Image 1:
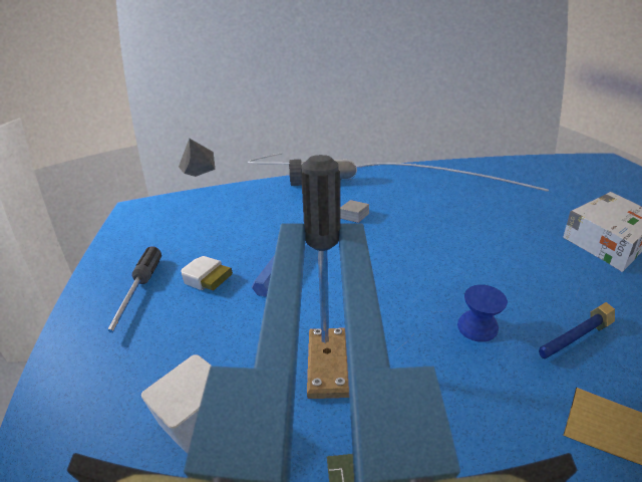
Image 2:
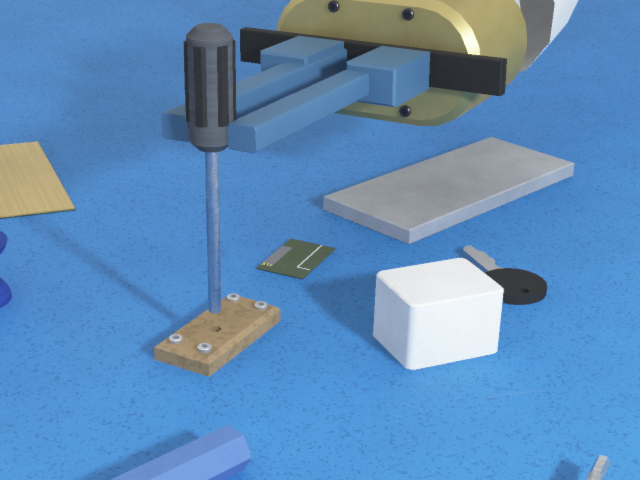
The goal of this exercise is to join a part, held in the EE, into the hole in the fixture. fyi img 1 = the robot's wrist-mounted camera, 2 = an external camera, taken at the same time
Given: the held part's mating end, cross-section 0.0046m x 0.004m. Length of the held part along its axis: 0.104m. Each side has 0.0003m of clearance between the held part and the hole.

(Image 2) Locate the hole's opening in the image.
[214, 328]
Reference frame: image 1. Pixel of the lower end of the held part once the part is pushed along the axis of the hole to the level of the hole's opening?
[325, 349]
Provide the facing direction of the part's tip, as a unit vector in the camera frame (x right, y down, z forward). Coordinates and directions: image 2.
[-0.01, 0.92, 0.40]
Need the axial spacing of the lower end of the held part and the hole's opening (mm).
7.7
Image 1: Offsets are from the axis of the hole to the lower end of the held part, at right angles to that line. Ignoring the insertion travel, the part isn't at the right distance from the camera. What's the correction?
Bring it closer to the camera.
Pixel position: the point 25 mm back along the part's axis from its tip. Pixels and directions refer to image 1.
[324, 307]
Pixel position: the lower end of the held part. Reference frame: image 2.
[214, 311]
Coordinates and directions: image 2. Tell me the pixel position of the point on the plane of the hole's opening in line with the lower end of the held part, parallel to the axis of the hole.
[214, 330]
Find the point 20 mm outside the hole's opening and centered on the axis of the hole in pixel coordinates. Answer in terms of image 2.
[214, 279]
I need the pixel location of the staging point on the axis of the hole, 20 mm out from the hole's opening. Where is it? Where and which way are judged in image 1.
[325, 325]
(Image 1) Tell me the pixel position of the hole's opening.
[327, 350]
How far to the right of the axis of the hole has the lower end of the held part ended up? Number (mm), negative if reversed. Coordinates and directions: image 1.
-0.7
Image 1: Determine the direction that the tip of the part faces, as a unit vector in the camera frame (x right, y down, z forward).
[0.03, 0.86, 0.50]
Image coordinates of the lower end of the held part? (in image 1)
[325, 340]
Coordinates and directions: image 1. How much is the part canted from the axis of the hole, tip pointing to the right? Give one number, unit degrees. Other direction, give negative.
-1
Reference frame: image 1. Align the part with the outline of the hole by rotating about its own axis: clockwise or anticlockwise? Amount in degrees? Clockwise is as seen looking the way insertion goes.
Unclear from this view: somewhere between 8 deg clockwise and 20 deg anticlockwise. A closer look or another angle would help.
